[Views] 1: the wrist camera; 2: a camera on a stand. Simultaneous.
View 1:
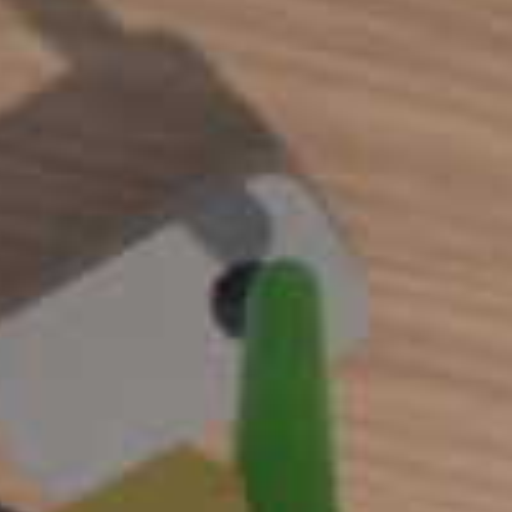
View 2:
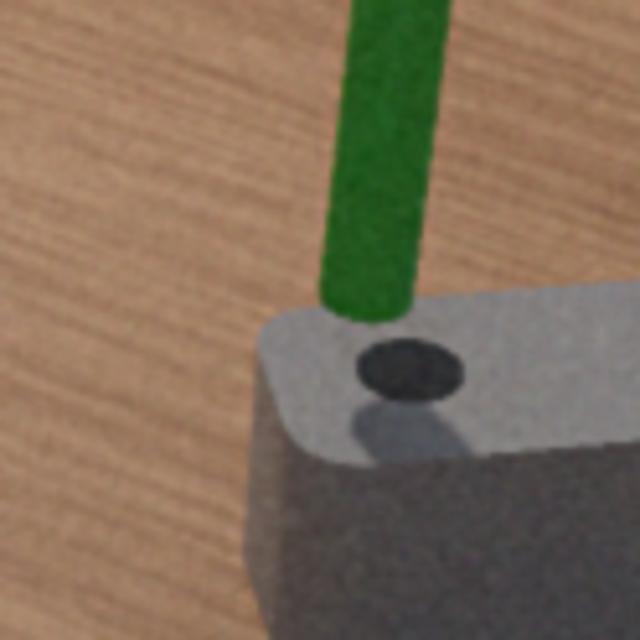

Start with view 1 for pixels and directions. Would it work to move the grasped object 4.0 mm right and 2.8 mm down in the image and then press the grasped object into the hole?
No. That move goes the wrong way. Tilt the grasped object's rear end 3° up in the image, pivoting on its tip. Move the grasped object 4.0 mm left and 2.8 mm down in the image. Then push it straight in.
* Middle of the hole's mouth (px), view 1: (250, 301)
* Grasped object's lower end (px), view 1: (285, 294)
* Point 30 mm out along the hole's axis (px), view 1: (249, 369)
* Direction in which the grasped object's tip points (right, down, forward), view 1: [0.06, -0.11, 0.99]
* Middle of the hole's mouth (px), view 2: (410, 370)
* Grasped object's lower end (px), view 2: (365, 297)
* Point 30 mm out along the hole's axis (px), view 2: (436, 80)
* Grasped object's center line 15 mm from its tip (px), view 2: (383, 148)
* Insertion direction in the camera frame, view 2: [-0.05, 0.84, 0.54]
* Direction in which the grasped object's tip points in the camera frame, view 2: [-0.09, 0.86, 0.51]
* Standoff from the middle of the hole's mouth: 8.5 mm
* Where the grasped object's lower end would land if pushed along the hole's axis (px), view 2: (358, 377)
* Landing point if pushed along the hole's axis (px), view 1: (283, 279)
